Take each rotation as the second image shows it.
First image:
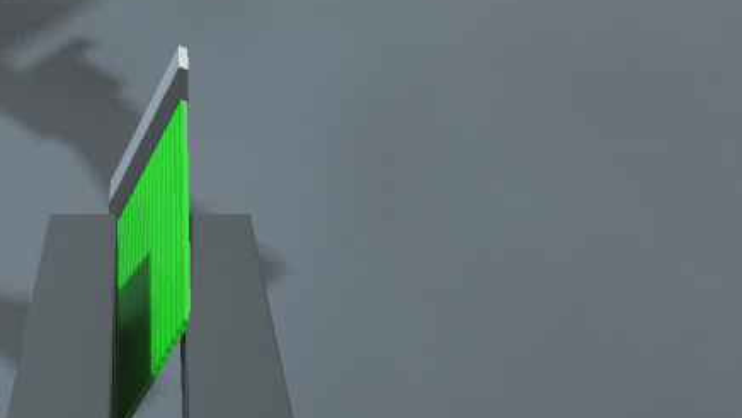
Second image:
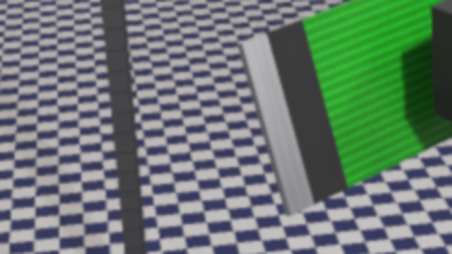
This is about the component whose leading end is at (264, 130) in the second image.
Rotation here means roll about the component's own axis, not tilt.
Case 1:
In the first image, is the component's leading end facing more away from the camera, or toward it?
away
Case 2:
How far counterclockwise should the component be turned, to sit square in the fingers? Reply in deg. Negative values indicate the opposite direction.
-21
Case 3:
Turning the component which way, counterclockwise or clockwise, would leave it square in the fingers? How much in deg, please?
21° clockwise
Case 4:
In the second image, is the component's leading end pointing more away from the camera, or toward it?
toward
